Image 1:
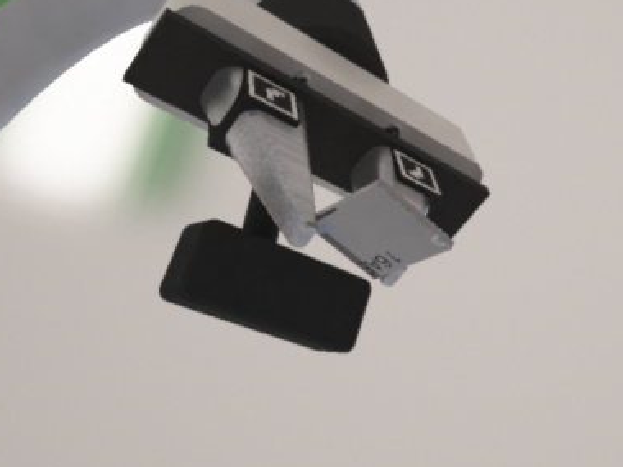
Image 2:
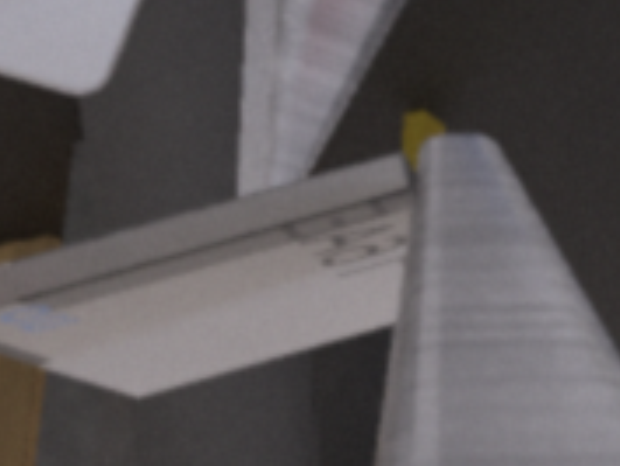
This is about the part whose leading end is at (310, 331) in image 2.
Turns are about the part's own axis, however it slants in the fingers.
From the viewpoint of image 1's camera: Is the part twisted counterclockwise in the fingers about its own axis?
no

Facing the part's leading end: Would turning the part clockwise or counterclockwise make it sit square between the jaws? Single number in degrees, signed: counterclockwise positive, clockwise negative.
15
